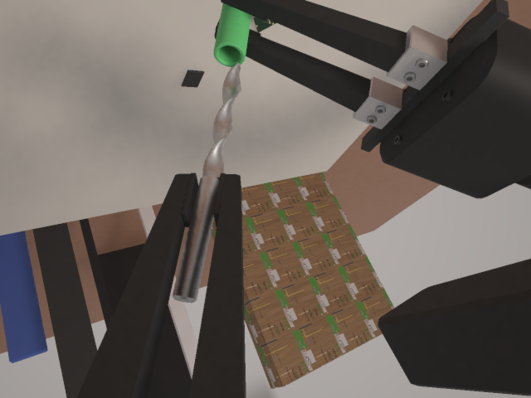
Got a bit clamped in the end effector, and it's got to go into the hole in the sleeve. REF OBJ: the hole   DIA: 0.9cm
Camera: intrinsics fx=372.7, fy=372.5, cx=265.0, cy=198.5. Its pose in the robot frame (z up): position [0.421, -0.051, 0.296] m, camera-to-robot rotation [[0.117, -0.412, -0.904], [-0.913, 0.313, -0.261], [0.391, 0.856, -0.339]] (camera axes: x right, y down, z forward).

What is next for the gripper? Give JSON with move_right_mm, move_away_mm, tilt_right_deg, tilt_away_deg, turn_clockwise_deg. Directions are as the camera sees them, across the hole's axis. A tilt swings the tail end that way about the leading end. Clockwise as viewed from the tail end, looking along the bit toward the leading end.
{"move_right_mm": -3.7, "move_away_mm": -6.2, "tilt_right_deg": 3, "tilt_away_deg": -1, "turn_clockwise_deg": 0}
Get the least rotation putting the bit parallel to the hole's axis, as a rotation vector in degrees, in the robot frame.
[3, 0, 0]
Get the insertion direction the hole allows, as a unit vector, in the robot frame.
[0.00, -0.47, -0.88]
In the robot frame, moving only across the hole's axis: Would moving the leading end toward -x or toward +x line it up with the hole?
+x
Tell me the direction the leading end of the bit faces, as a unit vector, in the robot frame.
[0.01, -0.52, -0.86]
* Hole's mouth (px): [229, 55]
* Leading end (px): [236, 69]
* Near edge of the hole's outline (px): [230, 47]
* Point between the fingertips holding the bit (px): [209, 179]
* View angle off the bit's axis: 47 degrees
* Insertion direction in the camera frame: [0.08, -0.90, 0.42]
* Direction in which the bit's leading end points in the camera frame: [0.14, -0.90, 0.42]
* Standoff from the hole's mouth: 0.3 mm
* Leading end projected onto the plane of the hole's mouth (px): [236, 68]
